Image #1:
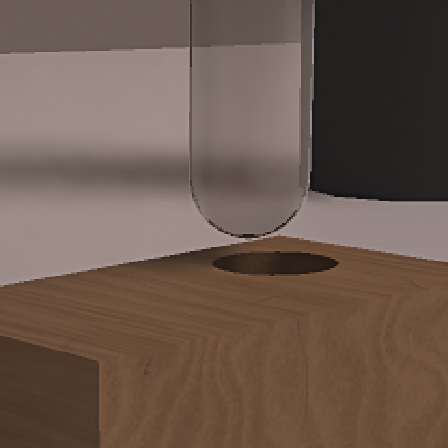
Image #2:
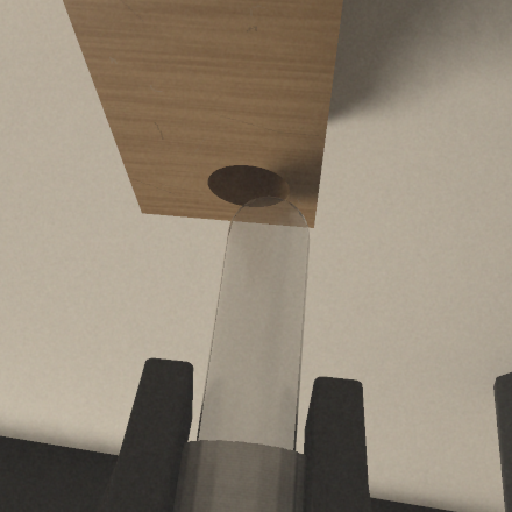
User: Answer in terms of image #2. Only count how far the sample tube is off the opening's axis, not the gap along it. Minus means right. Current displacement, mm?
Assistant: -5 mm
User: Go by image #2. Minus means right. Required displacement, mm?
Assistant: 5 mm
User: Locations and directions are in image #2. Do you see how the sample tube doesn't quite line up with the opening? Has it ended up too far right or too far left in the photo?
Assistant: It's ended up too far right.
